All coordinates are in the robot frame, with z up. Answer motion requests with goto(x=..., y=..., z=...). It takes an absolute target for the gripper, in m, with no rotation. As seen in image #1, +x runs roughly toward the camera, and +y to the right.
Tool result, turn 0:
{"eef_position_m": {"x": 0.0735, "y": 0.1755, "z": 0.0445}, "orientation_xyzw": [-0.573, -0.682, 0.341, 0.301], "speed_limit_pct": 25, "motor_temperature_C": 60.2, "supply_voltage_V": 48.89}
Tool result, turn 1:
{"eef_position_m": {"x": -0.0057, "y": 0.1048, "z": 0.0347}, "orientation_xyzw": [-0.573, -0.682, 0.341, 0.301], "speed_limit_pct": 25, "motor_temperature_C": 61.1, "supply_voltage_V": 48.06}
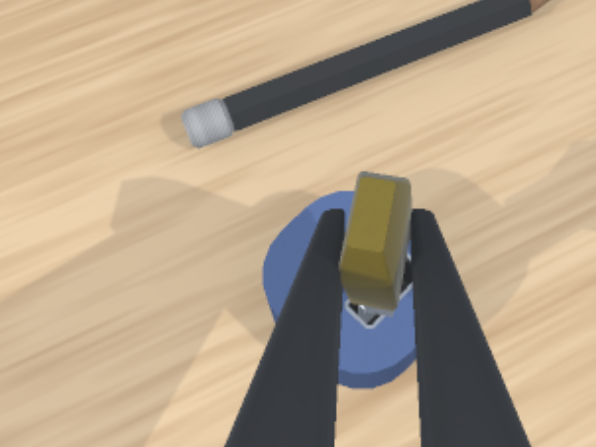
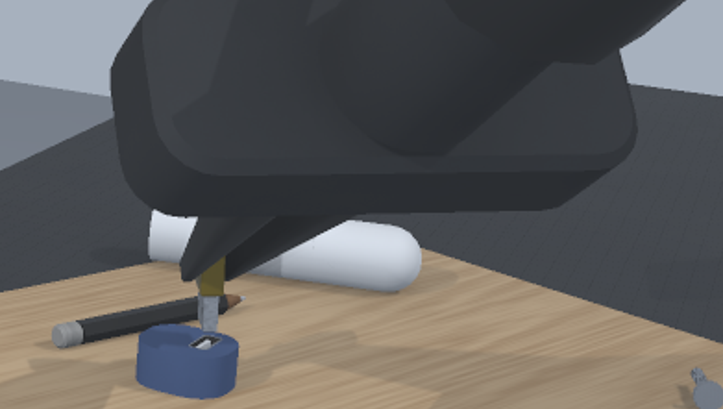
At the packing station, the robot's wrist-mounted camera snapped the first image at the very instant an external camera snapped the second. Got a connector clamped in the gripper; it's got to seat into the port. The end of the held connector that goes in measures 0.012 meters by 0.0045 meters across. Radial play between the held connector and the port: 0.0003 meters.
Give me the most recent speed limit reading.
25%
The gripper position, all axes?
{"x": -0.0057, "y": 0.1048, "z": 0.0347}
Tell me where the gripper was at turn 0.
{"x": 0.0735, "y": 0.1755, "z": 0.0445}
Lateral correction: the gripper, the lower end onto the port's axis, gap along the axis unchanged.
goto(x=-0.0057, y=0.1048, z=0.0347)
